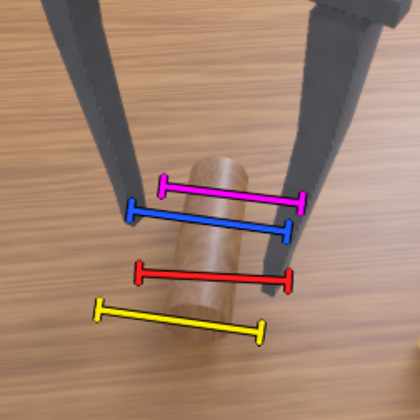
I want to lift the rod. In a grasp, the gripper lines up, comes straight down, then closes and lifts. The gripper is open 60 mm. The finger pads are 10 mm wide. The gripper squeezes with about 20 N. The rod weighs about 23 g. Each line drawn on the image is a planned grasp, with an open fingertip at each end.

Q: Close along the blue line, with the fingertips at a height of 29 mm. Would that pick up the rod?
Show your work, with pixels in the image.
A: Open fingertips: [130, 210] and [287, 231]
Way in: clear.
Between the pads: nothing. They close 4 mm short of it.
Answer: No
